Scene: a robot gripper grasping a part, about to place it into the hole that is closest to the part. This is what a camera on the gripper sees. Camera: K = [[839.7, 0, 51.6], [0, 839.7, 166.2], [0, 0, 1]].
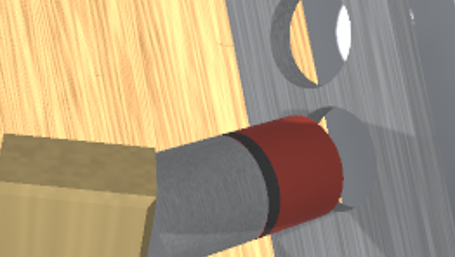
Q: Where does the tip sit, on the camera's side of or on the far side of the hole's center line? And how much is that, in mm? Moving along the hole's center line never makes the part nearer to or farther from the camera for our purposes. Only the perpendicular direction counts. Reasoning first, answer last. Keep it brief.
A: Tip at (304, 166), hole at (332, 159)
Gap along the axis ≈ 7.8 mm
Pushed straight in, it lands at (336, 160)
Its miss has a component of 3.2 px towards the camera
Scale that way ≈ 4.36 px/mm
Offset = 3.2 / 4.36 = 0.7 mm
=> Camera's side, 0.7 mm
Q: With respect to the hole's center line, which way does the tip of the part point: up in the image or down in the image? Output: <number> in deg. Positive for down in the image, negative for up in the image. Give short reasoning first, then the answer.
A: Tip at (304, 166)
30 mm back along its center line: (163, 209)
If it were straight, that would be at (167, 190)
The difference has a component of 18.8 px down in the image
At about 6.35 px/mm, that's 18.8 / 6.35 = 3.0 mm
Its back end leans asin(3.0 / 30) = 6° that way, so its tip points up in the image
=> -6
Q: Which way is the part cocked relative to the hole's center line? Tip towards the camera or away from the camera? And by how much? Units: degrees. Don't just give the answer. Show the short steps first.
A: If it were straight, the part would be seen about 44° from end-on
It's seen about 49° from end-on
Its back end leans 49 - 44 = 5° away from the camera, so its tip points towards the camera
=> Towards, 5°
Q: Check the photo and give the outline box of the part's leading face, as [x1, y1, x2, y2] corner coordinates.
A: [268, 114, 345, 216]
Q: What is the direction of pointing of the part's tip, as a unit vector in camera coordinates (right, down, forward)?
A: [0.87, -0.23, 0.43]
